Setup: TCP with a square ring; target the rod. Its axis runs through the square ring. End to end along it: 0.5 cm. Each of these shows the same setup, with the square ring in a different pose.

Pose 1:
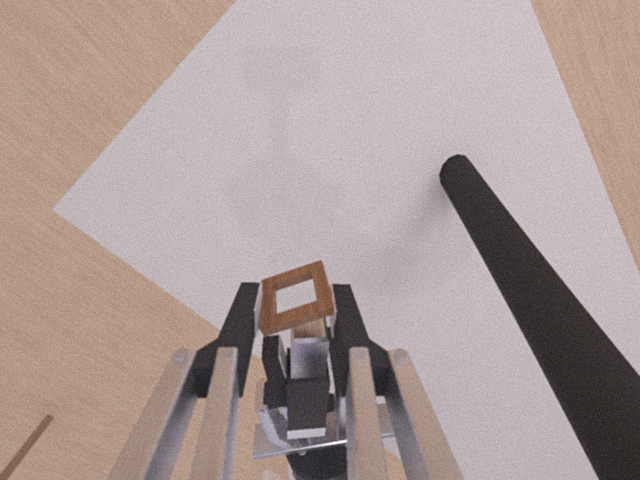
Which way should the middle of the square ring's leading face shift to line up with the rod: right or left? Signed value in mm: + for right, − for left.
7

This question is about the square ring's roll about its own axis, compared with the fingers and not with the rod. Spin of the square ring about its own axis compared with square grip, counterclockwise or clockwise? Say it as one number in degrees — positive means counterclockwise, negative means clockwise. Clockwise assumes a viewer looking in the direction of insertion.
6
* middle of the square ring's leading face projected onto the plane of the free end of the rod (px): (296, 327)
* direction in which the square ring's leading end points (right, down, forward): [0.29, 0.78, 0.55]

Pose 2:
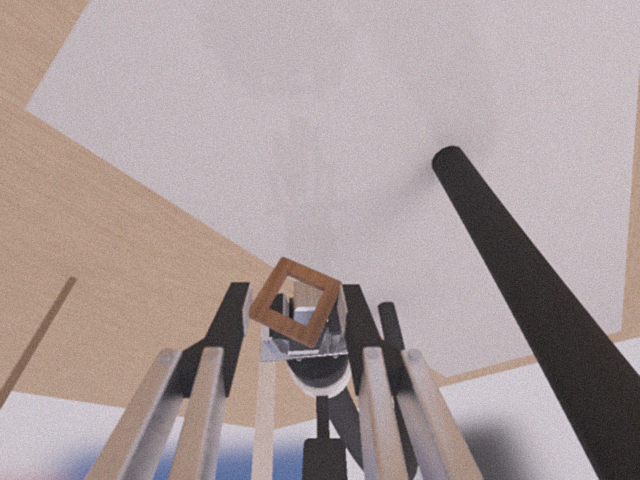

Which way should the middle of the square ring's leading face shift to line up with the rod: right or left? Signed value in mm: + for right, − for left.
7

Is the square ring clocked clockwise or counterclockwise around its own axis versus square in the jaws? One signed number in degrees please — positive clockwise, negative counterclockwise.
25
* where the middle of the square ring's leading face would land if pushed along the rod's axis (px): (294, 319)
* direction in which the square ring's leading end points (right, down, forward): [-0.06, 0.56, 0.83]
